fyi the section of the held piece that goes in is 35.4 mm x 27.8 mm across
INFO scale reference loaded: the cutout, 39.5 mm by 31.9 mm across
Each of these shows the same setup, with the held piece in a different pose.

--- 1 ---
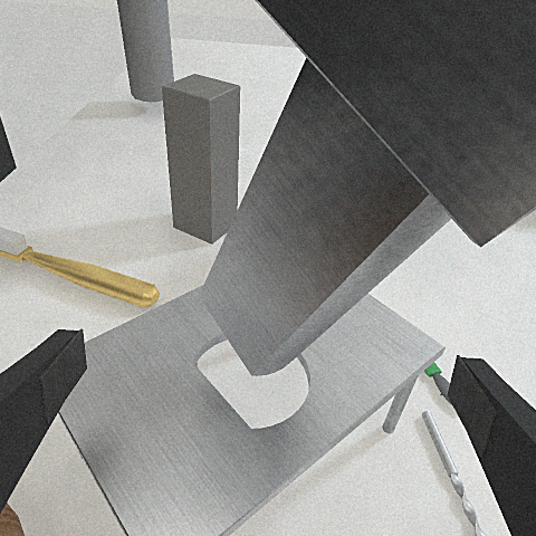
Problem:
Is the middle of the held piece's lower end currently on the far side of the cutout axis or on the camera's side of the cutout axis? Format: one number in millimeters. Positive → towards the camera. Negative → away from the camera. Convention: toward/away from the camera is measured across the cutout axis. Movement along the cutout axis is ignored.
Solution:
-6.1

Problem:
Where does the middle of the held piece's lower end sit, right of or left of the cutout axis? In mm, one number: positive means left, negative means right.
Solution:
1.1
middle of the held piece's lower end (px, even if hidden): (249, 321)

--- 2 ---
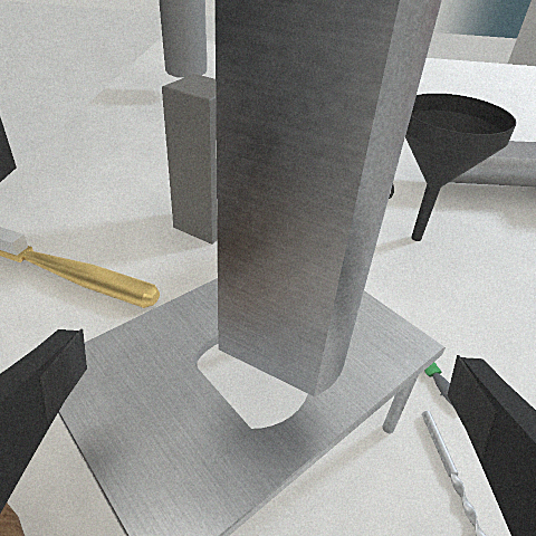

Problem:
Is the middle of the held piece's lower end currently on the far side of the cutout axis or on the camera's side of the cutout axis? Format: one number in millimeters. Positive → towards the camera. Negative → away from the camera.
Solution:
7.8

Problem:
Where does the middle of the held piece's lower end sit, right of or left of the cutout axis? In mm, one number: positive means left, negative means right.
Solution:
-8.7
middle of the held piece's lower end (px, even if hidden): (281, 349)
